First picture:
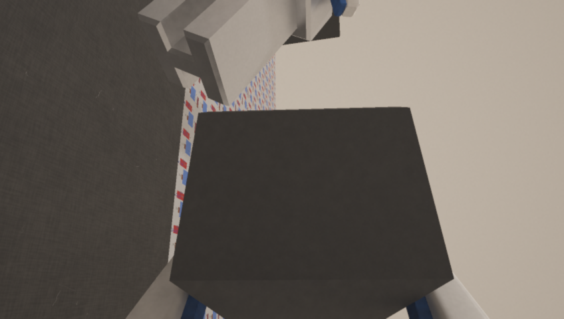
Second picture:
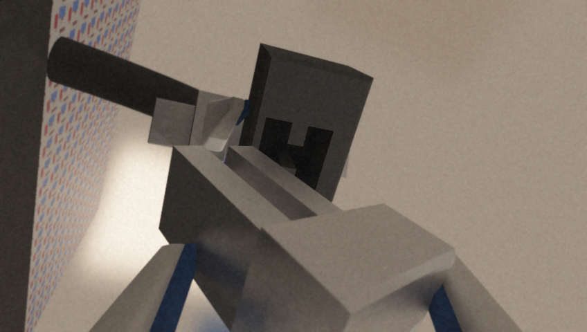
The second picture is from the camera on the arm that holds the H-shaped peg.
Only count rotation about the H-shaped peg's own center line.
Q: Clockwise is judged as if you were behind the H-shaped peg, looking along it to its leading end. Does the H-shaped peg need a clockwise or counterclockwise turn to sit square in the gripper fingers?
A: Counterclockwise
